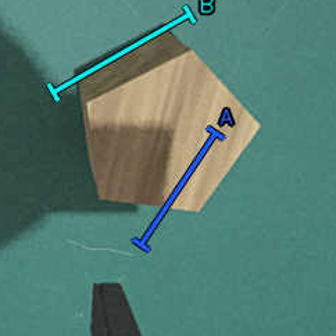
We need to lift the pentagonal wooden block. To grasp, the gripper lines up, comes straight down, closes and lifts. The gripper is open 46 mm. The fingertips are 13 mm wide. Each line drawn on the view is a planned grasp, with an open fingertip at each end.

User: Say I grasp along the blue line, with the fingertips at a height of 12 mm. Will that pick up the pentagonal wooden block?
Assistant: No.
